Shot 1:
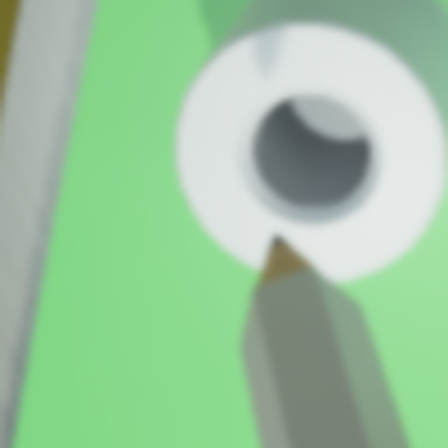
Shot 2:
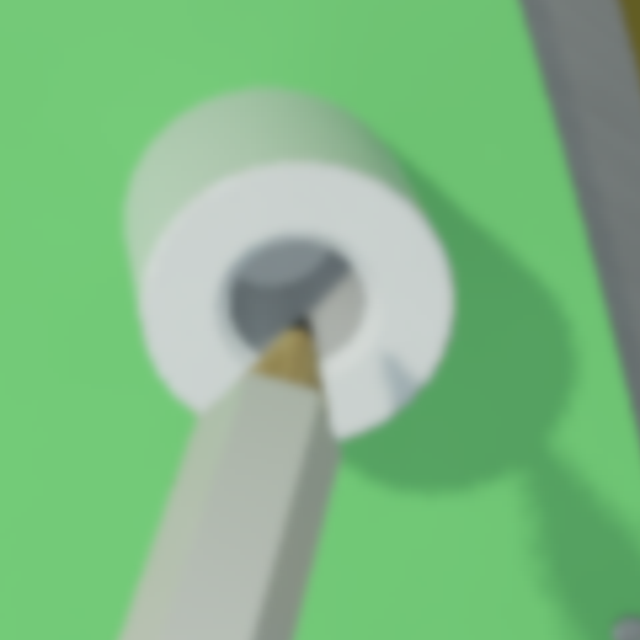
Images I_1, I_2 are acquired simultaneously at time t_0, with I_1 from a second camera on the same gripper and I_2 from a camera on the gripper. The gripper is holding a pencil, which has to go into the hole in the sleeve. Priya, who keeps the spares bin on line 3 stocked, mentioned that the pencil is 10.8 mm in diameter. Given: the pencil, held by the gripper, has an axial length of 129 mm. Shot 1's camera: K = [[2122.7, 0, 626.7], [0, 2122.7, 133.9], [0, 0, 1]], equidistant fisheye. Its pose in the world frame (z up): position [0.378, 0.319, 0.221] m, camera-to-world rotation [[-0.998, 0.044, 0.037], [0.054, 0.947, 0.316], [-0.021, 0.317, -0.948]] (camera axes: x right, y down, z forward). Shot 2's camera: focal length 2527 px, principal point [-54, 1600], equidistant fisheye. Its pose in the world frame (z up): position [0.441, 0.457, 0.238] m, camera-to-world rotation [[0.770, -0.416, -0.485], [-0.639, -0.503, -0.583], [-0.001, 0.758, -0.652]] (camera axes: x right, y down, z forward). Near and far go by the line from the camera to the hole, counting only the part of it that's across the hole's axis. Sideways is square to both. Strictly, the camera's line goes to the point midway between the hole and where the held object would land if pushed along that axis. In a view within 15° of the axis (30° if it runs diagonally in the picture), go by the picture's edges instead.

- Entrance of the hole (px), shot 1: [308, 156]
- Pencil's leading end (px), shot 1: [276, 238]
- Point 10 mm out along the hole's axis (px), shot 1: [291, 192]
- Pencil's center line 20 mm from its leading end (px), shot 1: [302, 333]
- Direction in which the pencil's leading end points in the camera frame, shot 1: [-0.25, -0.34, 0.91]
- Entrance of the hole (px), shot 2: [299, 308]
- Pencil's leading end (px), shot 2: [305, 321]
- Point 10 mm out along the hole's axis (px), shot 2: [313, 350]
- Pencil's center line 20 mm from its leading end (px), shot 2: [268, 442]
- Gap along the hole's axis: 13 mm
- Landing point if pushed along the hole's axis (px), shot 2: [287, 270]
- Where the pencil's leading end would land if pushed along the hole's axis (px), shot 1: [299, 190]
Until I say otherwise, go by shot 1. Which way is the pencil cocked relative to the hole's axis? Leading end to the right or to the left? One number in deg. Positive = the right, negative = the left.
-15
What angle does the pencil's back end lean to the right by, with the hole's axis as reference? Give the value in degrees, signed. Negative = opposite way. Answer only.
15
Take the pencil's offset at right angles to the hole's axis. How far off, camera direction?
4 mm too far from the camera.
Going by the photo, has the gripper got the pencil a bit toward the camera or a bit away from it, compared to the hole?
A bit away from the camera, 4 mm.
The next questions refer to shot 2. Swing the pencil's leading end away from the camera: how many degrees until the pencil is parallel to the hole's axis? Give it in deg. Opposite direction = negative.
2
